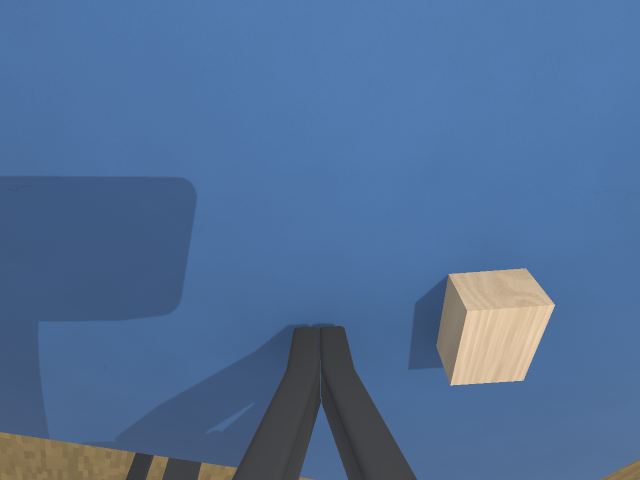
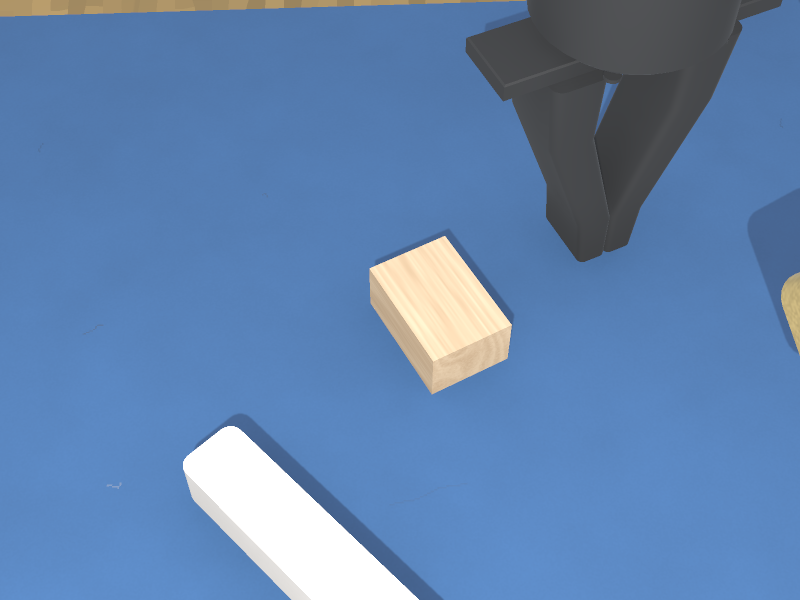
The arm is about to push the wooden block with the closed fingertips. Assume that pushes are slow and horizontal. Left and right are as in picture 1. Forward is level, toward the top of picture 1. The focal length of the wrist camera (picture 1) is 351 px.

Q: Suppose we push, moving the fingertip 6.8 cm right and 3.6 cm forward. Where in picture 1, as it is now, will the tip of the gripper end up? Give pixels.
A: (514, 276)

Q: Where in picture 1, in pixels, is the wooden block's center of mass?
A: (486, 328)

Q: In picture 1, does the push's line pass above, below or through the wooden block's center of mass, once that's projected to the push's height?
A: Above it

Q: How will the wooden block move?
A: It slides, and turns clockwise by about 50° (seen from above).

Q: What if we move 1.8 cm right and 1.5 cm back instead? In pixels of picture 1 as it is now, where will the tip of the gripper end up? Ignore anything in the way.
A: (362, 369)
